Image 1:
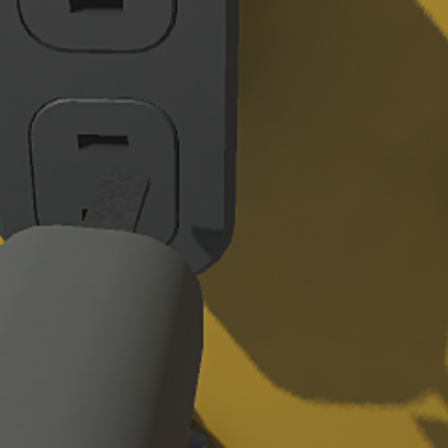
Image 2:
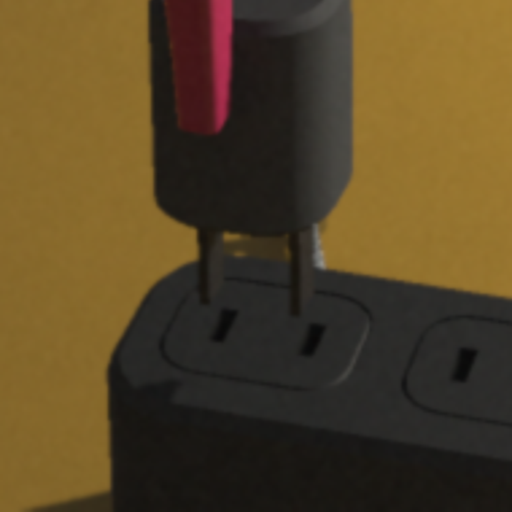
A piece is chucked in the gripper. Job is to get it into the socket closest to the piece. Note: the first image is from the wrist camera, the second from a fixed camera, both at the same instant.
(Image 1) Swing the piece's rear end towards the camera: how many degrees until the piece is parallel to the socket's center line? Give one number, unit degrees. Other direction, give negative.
3.1
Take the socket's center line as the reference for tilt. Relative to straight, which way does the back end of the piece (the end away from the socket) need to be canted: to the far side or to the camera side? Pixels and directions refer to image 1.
Camera side
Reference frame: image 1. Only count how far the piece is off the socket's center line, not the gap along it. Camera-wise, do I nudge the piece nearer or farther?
farther
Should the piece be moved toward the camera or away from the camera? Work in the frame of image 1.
away from the camera
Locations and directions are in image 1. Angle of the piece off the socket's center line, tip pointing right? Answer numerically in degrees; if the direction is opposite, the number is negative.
3.9
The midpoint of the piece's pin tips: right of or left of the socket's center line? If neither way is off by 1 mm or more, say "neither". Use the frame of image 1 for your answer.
right
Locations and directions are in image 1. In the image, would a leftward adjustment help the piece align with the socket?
Yes
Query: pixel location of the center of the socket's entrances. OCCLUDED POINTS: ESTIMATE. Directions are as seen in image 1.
(104, 180)
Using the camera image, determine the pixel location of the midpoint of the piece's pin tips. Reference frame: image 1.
(128, 216)
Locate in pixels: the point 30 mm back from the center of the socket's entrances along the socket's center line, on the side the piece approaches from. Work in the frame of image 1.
(62, 329)
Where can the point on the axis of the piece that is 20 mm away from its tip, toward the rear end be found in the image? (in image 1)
(92, 326)
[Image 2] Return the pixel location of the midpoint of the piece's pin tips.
(256, 300)
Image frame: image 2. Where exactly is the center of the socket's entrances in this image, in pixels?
(266, 332)
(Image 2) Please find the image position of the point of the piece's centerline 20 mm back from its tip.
(254, 168)
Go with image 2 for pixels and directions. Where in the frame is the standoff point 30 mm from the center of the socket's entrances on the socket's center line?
(265, 148)
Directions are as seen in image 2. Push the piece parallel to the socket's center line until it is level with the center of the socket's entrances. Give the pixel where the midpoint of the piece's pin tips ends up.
(257, 353)
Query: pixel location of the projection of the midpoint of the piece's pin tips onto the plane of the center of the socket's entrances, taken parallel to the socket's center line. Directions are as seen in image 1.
(136, 180)
